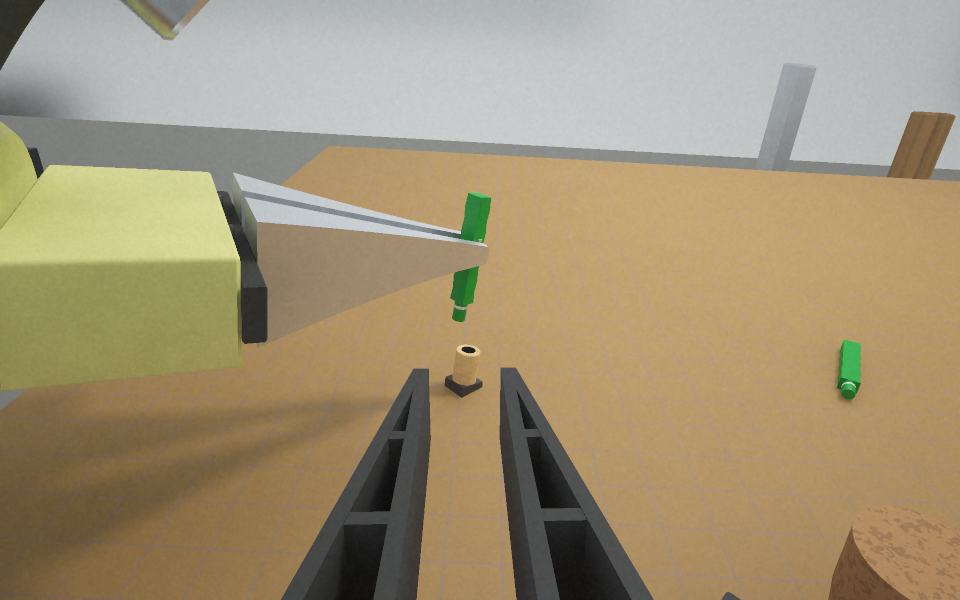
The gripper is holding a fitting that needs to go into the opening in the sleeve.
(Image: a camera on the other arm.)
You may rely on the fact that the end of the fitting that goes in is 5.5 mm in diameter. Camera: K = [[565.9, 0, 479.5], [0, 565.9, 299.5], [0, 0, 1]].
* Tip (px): (458, 319)
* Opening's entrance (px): (468, 349)
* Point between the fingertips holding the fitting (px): (479, 248)
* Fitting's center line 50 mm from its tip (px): (479, 199)
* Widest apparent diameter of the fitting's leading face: 13 px
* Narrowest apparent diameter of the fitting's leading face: 5 px
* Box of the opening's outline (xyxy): [461, 346, 475, 353]
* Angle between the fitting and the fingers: 92°
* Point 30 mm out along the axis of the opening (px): (478, 285)
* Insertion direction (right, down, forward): [-0.14, 0.92, 0.37]
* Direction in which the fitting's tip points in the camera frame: [-0.17, 0.92, 0.35]
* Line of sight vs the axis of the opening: 63°
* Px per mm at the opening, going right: 2.3
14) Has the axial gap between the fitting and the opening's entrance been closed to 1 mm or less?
No
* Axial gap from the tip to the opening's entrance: 16 mm
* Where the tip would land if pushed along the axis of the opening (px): (453, 354)
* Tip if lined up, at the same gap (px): (473, 315)
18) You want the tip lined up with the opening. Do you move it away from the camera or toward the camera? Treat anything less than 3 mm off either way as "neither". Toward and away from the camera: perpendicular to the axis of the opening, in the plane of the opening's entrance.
Away
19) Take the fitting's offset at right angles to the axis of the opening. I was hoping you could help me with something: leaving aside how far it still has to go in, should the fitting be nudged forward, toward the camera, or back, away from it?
back
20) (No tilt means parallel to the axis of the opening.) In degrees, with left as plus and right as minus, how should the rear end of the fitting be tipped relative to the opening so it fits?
+2°
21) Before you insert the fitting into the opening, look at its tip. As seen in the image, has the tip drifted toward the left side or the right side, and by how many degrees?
The left side, 2 degrees
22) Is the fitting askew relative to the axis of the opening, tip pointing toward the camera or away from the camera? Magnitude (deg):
Toward, 1°
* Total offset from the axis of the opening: 9 mm
